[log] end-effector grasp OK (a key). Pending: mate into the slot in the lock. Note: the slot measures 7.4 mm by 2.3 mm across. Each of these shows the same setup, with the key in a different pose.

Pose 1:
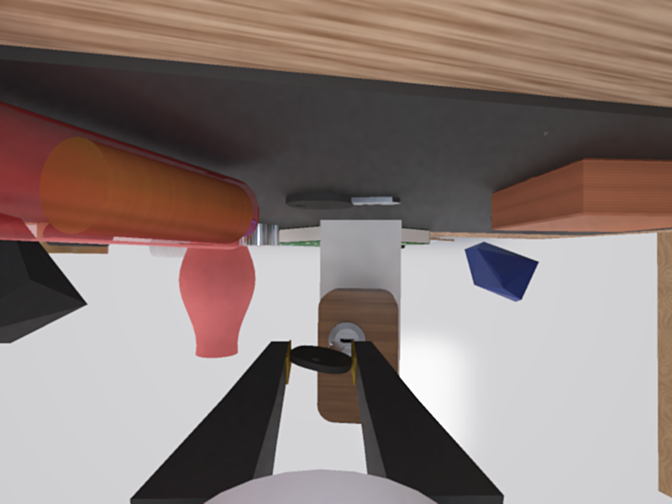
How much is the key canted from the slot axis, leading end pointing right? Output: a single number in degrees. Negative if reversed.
9
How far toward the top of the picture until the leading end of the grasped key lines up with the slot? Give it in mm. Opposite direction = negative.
-2
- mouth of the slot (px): x=346, y=340
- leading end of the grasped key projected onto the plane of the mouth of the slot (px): x=342, y=337
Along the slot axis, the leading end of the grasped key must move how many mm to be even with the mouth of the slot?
Unclear from nearly end-on: about 0 to 20 mm. A side view would help.

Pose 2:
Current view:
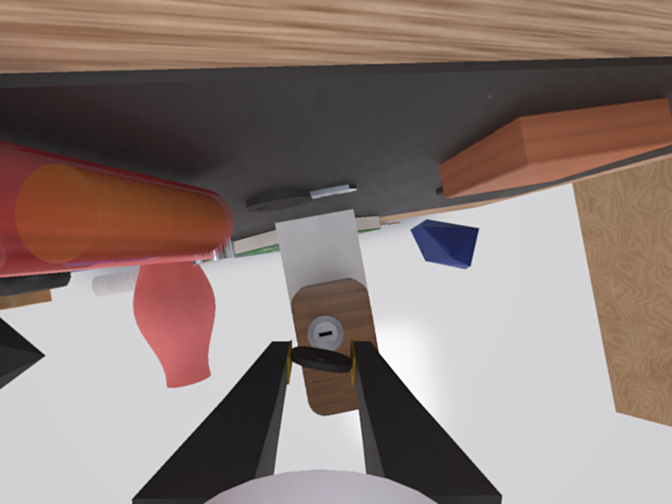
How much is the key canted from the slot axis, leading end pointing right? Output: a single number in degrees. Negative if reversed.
0
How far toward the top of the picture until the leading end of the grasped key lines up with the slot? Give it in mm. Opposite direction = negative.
1
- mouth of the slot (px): x=325, y=333
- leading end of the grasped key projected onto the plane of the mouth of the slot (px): x=321, y=335
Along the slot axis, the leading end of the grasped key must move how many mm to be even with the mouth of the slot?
Unclear from nearly end-on: about 0 to 22 mm. A side view would help.

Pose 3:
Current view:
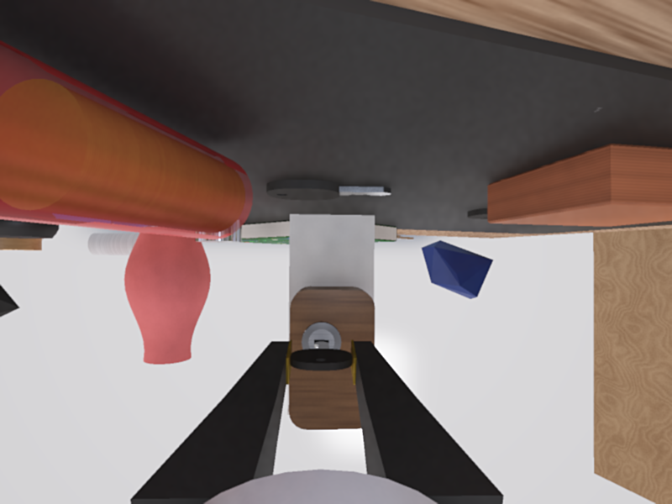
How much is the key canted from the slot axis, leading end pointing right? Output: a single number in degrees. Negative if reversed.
0
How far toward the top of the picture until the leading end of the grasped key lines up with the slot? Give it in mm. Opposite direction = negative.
0
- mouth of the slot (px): x=321, y=342
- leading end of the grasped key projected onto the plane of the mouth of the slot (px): x=321, y=342
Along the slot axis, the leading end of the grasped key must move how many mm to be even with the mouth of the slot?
Unclear from nearly end-on: about 0 to 6 mm. A side view would help.

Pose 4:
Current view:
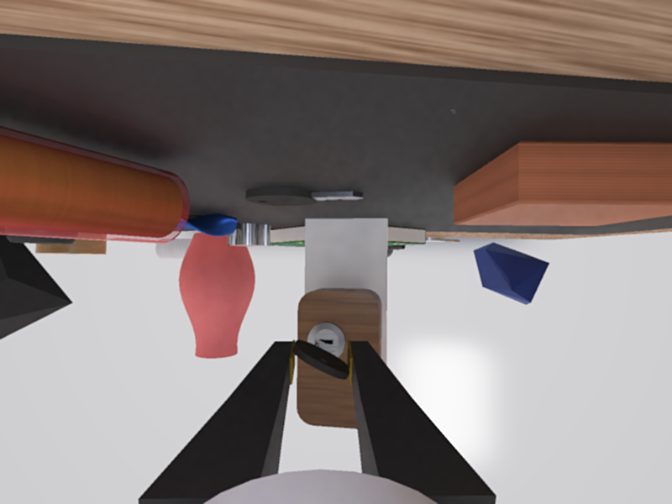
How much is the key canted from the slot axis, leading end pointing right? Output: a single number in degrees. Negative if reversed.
-11
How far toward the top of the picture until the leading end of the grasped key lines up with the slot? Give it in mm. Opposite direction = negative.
-1
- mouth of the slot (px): x=326, y=341
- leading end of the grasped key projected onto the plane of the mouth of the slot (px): x=325, y=339
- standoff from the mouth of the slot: 10 mm
